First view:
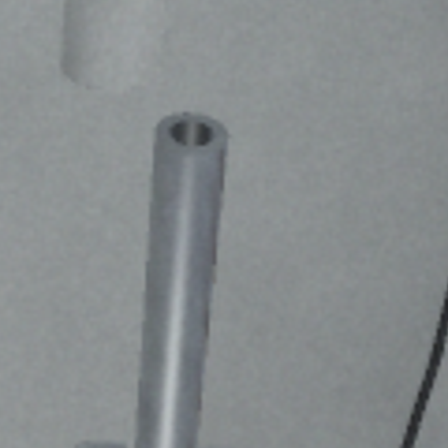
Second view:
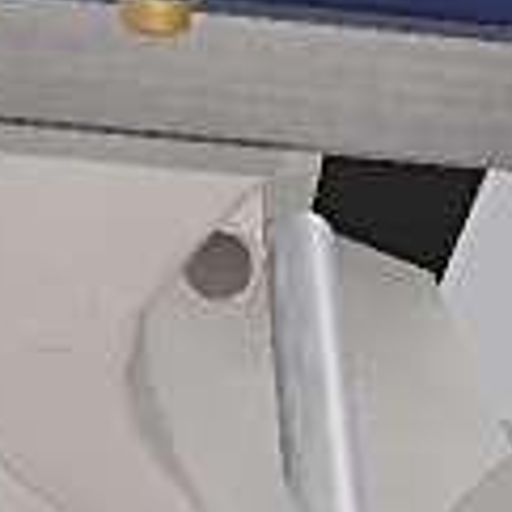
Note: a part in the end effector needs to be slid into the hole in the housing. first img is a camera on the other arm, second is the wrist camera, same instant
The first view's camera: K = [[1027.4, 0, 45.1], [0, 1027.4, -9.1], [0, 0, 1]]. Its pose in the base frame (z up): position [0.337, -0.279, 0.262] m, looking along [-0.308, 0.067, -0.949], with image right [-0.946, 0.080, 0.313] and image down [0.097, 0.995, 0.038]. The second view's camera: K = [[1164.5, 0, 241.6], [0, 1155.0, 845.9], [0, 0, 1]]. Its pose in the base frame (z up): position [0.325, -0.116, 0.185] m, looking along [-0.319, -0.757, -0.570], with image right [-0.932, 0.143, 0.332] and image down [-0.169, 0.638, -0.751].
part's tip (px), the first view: (191, 133)
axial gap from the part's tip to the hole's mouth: 4.3 mm
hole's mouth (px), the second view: (217, 266)
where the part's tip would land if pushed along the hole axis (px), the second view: (297, 224)
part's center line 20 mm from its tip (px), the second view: (312, 371)

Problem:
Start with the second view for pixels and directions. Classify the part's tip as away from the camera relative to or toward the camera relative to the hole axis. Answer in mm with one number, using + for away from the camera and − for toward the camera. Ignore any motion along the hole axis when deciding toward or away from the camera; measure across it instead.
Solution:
-4.5

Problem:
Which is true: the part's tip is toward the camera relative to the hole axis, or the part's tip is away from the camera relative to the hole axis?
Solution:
toward
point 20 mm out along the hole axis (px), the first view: (96, 231)
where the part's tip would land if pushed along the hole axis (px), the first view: (195, 96)
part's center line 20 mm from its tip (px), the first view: (179, 277)

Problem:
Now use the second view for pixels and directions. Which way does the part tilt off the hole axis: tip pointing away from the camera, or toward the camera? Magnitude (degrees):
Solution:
8 degrees toward

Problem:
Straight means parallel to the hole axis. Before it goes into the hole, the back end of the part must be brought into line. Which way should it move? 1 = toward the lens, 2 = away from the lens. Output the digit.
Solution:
1
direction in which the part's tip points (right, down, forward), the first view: [0.00, -0.89, -0.46]
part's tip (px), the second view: (298, 244)

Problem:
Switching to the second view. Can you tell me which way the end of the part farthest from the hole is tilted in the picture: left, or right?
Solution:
Right
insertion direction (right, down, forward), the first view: [0.05, -0.94, -0.33]
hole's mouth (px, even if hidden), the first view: (108, 72)
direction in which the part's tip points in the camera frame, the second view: [-0.05, -0.89, 0.45]
